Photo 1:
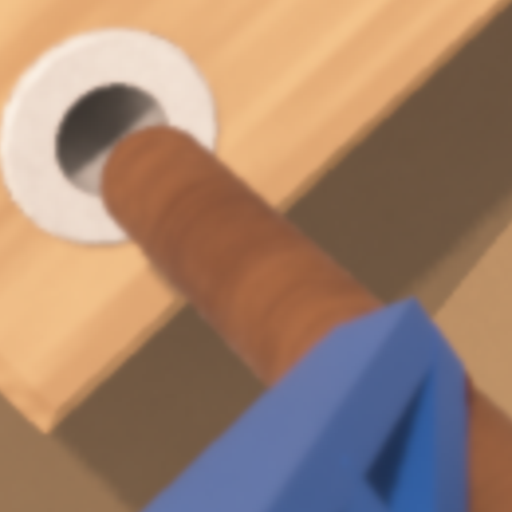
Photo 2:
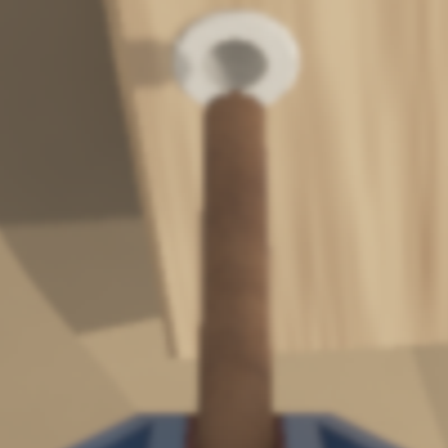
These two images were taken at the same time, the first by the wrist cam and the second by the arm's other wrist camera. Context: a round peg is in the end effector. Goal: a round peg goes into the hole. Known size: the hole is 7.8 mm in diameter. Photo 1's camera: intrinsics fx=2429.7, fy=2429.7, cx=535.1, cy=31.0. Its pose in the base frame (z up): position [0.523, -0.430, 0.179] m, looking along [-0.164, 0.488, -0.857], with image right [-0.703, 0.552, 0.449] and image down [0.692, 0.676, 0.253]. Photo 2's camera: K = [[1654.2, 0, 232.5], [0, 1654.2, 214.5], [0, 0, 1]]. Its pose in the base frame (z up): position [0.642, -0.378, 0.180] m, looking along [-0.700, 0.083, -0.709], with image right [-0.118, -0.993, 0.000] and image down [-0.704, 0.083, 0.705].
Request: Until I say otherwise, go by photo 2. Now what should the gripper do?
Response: It's lined up and straight, so slide it straight in.
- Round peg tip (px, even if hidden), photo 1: [153, 178]
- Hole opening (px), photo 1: [113, 140]
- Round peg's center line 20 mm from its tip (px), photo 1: [267, 289]
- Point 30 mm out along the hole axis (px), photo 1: [279, 301]
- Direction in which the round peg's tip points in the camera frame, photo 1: [-0.45, -0.25, 0.86]
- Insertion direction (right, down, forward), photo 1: [-0.45, -0.25, 0.86]
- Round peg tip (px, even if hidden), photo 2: [234, 111]
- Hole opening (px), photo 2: [235, 65]
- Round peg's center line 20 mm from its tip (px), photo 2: [234, 240]
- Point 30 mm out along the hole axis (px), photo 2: [235, 254]
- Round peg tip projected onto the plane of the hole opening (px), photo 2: [234, 65]
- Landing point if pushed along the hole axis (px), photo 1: [114, 140]
